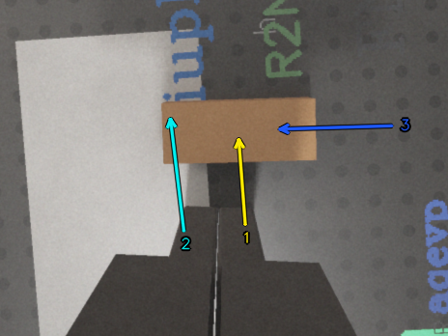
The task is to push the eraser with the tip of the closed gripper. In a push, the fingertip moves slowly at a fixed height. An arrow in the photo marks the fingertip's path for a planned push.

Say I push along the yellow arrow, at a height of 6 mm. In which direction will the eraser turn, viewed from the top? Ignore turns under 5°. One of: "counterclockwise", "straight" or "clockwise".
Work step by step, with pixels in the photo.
The push goes from (245, 224) to (238, 139).
In the photo, it goes mostly up.
The center of mass is at (238, 129).
The push's line passes through the center of mass.
Pushing up, through the center of mass, slides it with almost no turn.
Answer: straight
